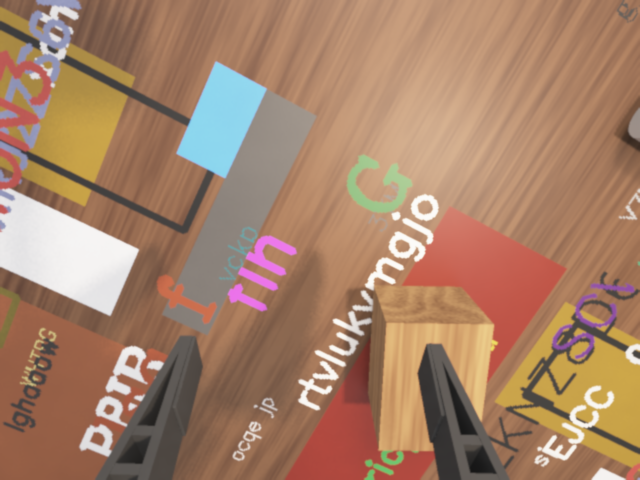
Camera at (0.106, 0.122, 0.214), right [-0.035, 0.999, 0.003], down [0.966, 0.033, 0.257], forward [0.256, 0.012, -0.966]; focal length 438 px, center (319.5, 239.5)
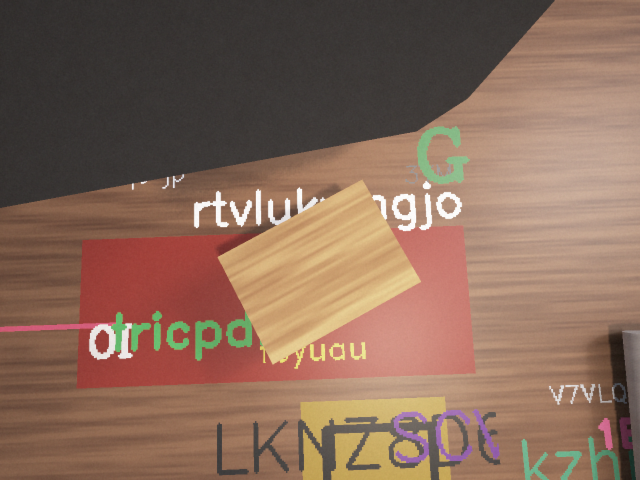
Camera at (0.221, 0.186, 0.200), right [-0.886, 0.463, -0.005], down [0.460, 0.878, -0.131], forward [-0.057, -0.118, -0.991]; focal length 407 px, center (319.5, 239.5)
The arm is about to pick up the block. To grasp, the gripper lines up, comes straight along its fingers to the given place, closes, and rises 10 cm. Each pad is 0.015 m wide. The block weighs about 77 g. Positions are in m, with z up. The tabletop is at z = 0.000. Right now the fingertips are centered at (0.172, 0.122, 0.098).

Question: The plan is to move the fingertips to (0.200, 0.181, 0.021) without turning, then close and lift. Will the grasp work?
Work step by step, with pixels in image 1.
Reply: Open fingertips: (366, 326) and (501, 330)
Their height above the table: 0.021 m
Way in: clear.
The fingers overlap it by 0.029 m from their tips.
Width at the pads: 0.045 m
Once gripped, the pads press on it head-on.
Weight: about 77 g
Center of mass: (422, 363)
The pads can hold that.
Answer: Yes

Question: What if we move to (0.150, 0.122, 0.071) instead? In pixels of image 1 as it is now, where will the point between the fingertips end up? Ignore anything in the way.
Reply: (314, 255)

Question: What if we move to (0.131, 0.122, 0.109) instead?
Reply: (315, 227)
